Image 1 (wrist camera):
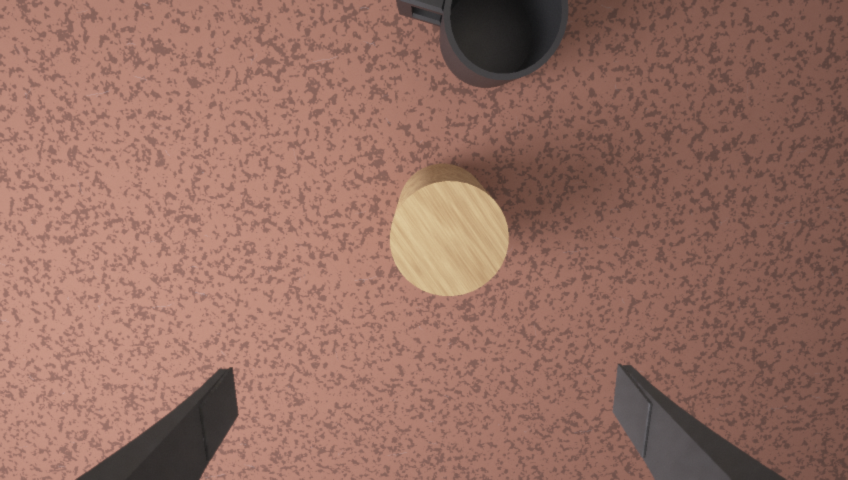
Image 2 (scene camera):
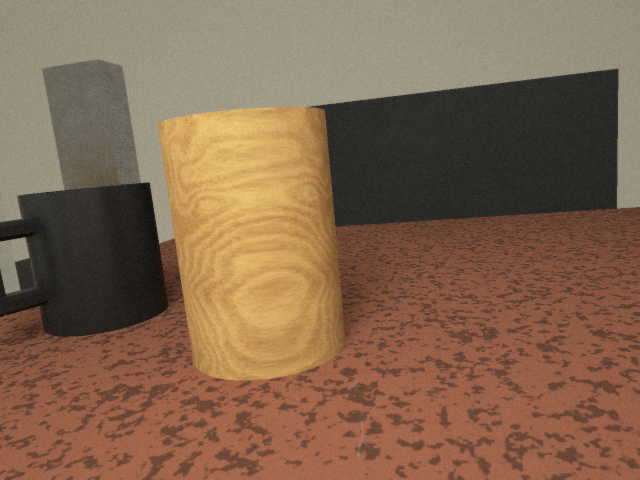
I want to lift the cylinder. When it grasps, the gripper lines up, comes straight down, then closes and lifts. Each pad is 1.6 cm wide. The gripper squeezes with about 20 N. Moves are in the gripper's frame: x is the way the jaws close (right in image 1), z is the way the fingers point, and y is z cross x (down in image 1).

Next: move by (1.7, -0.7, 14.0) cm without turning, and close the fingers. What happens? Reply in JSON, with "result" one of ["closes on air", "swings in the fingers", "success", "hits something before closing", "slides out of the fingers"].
{"result": "success"}

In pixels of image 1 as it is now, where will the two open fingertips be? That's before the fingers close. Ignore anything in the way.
(357, 241) and (548, 240)

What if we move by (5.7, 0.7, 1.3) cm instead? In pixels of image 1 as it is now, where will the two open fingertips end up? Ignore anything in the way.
(432, 386) and (775, 383)

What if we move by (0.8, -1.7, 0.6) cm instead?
(265, 328) and (641, 325)

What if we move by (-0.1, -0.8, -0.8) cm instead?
(216, 383) and (624, 380)

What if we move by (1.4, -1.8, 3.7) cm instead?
(310, 287) and (617, 285)

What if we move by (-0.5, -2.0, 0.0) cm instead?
(210, 328) and (604, 325)

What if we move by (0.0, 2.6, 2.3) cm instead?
(269, 418) and (581, 416)

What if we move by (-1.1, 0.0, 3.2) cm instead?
(238, 340) and (547, 337)
